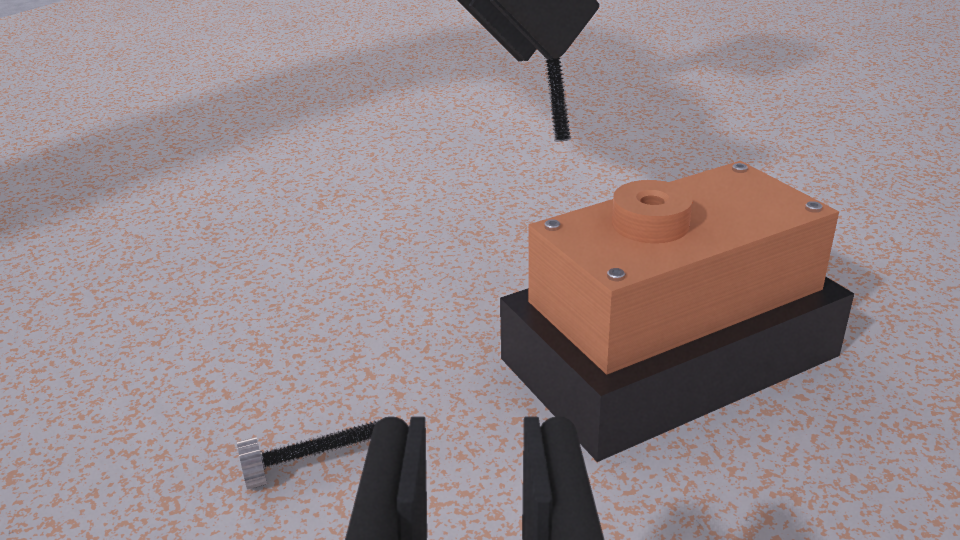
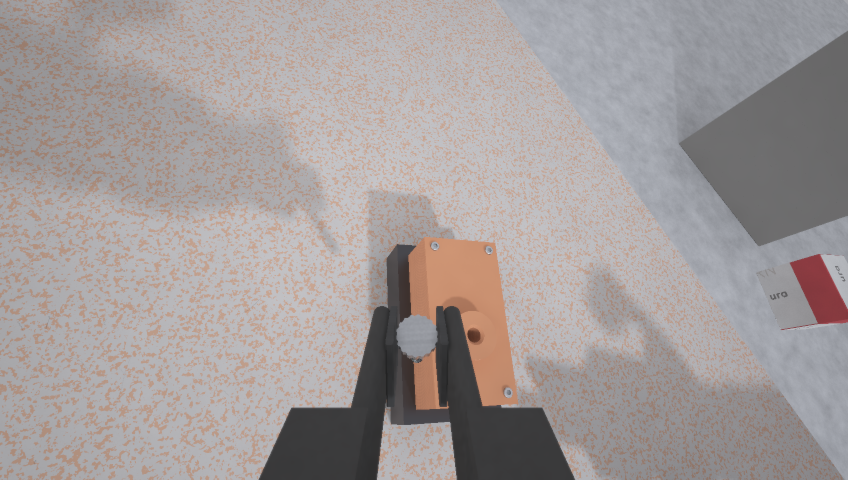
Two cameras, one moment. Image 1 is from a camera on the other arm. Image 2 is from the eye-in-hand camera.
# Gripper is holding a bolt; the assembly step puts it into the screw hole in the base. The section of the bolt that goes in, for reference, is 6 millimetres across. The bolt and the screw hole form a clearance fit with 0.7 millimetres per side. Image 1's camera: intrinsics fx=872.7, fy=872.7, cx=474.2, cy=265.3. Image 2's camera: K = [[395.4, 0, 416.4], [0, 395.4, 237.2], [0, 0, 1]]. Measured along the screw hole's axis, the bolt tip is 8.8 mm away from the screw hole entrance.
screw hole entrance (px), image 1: (652, 197)
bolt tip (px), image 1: (562, 140)
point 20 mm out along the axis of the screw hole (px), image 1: (657, 137)
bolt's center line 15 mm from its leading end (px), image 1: (557, 94)
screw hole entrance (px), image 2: (475, 334)
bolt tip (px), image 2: (416, 356)
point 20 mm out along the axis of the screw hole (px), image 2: (494, 326)
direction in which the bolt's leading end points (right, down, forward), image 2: [0.00, 0.43, 0.90]
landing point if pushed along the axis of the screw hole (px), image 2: (410, 358)
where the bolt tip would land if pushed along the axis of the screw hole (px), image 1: (562, 164)
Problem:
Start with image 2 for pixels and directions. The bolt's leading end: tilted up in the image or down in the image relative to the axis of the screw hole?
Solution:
down
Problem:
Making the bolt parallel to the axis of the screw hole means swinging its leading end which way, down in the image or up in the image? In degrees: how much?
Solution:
8° up
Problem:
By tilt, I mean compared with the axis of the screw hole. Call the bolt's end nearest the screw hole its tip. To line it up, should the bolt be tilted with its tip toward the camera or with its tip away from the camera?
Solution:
Tilt it 17° with its tip toward the camera.
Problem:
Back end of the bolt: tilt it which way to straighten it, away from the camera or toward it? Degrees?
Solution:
Away from the camera, 17°
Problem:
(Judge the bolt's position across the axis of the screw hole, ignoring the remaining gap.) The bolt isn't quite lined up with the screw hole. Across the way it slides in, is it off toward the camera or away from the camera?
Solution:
toward
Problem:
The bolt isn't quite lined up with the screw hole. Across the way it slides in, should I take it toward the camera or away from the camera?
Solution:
away
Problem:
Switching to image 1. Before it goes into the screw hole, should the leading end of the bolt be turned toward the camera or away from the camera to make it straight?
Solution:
away
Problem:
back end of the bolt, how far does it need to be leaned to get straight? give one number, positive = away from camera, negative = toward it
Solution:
-16°
